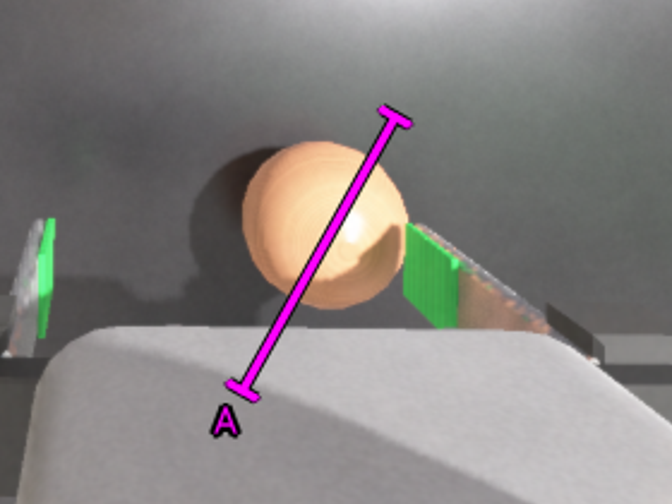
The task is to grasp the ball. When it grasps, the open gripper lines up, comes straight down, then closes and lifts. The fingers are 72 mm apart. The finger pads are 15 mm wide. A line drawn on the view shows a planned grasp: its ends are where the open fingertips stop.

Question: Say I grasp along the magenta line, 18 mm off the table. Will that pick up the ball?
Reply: Yes.
